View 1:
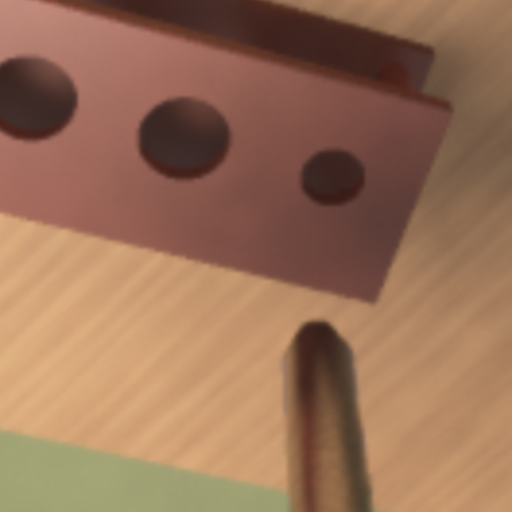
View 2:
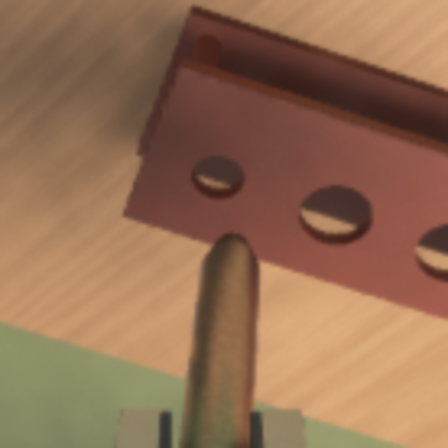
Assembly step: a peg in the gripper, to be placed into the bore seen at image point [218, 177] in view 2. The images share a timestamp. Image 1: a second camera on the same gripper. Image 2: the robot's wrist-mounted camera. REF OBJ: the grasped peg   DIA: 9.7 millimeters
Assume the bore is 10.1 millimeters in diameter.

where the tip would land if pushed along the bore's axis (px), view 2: [240, 143]
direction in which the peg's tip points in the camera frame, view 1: [-0.07, -0.34, 0.94]
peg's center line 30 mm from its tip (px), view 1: [330, 495]
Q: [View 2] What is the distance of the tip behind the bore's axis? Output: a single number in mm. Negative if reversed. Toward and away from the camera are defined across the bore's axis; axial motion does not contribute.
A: -8
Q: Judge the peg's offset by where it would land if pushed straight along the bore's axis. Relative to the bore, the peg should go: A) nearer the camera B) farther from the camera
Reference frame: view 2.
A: B
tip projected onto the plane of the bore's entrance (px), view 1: [305, 223]
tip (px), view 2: [232, 246]
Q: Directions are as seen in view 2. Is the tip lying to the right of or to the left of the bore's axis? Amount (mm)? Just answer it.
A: right, 4 mm
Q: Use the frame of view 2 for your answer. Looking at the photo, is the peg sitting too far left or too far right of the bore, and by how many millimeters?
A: Too far right, 4 mm
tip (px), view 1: [315, 335]
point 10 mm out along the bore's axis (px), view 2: [214, 212]
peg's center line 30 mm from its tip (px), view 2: [220, 391]
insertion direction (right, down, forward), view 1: [-0.07, -0.34, 0.94]
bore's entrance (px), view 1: [332, 177]
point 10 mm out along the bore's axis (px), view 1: [337, 212]
